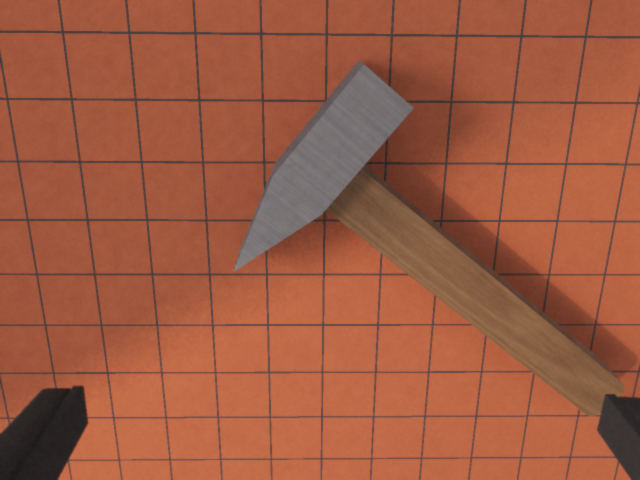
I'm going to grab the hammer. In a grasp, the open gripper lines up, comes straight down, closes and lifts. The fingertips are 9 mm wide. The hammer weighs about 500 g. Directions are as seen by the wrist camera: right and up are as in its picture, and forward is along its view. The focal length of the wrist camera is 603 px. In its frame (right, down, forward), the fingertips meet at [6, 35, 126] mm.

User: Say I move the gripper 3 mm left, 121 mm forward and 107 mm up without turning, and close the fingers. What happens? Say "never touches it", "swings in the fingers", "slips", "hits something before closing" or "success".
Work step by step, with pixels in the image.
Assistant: Open fingertips: [193, 60] and [455, 68]
Their height above the table: 17 mm
Way in: clear.
The fingers overlap it by 9 mm from their tips.
They meet a corner or a slope.
That's too steep for friction to hold.
Answer: slips

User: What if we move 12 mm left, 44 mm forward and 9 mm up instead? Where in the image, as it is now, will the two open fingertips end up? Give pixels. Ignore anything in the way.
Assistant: [104, 327] and [486, 334]
